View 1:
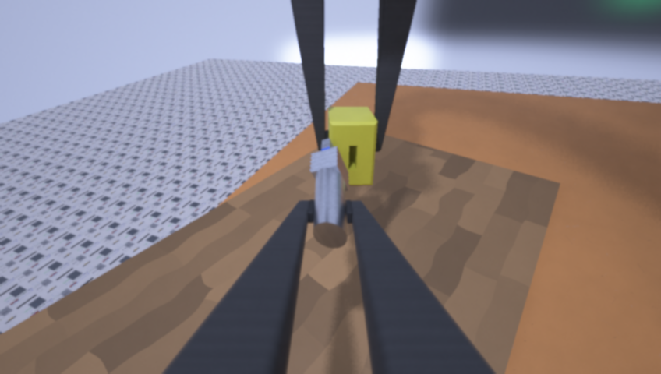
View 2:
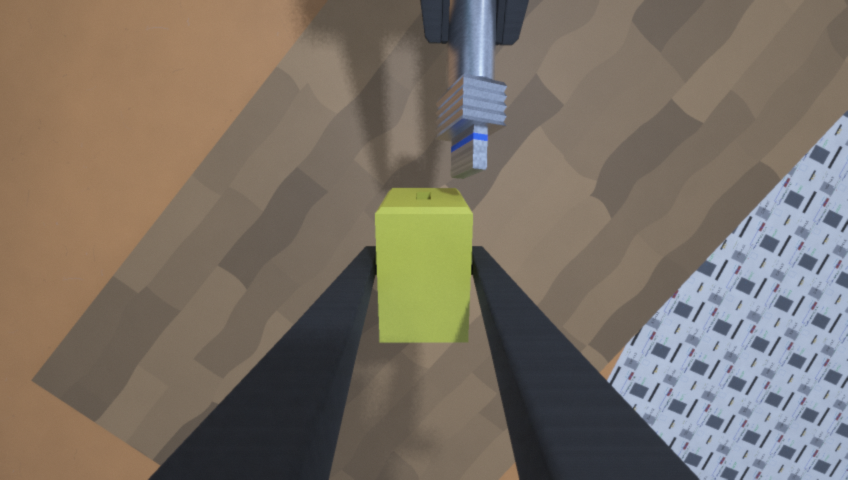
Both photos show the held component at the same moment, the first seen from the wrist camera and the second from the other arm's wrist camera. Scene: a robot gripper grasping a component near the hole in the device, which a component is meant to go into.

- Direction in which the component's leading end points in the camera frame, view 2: [-0.03, 1.00, -0.04]
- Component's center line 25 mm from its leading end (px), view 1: (330,176)

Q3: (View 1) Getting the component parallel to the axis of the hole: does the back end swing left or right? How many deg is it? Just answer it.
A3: 5° right

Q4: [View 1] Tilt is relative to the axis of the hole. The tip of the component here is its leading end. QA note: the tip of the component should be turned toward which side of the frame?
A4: Left
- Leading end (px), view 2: (467,173)
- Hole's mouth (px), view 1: (352,157)
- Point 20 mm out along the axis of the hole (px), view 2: (423,141)
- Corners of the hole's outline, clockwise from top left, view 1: (349,145), (357,145), (356,169), (348,169)
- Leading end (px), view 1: (330,149)
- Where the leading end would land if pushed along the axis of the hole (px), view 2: (466,200)
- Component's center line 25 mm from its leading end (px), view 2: (469,103)
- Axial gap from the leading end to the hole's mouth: 9.2 mm
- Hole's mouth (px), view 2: (423,195)
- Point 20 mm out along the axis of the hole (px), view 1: (355,169)
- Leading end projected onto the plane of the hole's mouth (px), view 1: (330,144)

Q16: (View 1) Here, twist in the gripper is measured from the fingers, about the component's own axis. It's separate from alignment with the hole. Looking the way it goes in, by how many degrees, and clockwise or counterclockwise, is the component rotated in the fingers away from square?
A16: It's rotated 20° counterclockwise away from square.

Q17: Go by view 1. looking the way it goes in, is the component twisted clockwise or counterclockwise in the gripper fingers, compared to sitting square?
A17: counterclockwise
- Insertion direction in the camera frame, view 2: [0.00, 0.96, 0.28]

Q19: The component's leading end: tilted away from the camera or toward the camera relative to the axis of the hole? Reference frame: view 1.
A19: Toward

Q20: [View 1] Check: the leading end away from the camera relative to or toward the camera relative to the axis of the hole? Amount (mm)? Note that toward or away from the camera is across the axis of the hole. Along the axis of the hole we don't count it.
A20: 12.3 mm toward

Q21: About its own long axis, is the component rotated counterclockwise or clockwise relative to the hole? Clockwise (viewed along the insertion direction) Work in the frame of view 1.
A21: Counterclockwise

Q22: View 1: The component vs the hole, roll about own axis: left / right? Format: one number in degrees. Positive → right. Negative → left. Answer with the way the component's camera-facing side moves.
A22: -20
